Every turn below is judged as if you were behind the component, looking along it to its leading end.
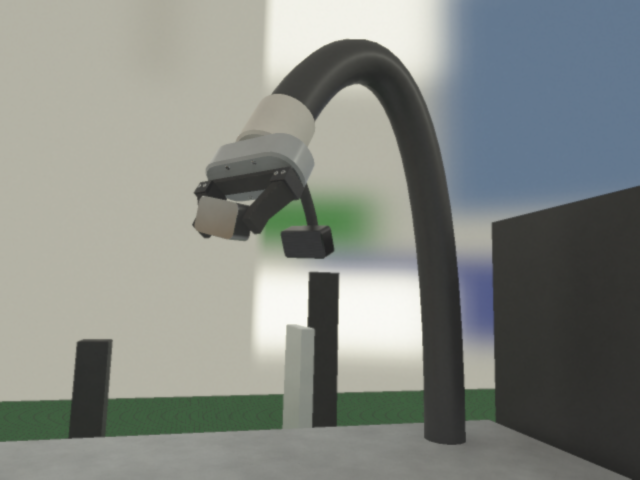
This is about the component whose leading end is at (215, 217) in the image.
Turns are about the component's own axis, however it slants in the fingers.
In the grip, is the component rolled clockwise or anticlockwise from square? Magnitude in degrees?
15° anticlockwise
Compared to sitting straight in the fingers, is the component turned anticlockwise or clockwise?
Anticlockwise
